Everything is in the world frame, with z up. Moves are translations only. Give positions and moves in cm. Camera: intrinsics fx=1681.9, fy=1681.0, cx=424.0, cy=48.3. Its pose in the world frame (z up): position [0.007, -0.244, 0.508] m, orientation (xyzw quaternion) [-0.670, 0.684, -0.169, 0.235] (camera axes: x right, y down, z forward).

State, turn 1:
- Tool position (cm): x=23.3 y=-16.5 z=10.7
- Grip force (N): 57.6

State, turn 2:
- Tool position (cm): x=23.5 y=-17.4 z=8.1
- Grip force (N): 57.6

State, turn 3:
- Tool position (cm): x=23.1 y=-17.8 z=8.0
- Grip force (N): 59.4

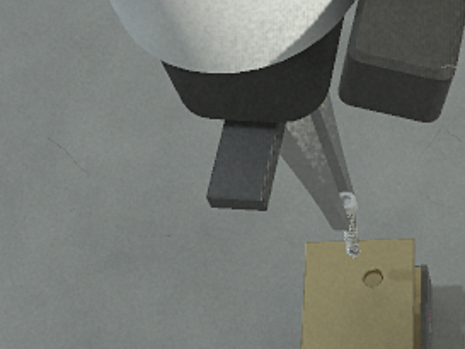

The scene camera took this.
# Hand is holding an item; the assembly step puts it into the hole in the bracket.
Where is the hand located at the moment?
x=23.1 y=-17.8 z=8.0

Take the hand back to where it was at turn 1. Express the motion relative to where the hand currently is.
x=0.2 y=1.3 z=2.7

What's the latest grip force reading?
59.4 N

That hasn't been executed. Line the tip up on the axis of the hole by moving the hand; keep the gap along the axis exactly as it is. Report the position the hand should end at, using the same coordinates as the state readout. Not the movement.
x=23.0 y=-18.2 z=8.0
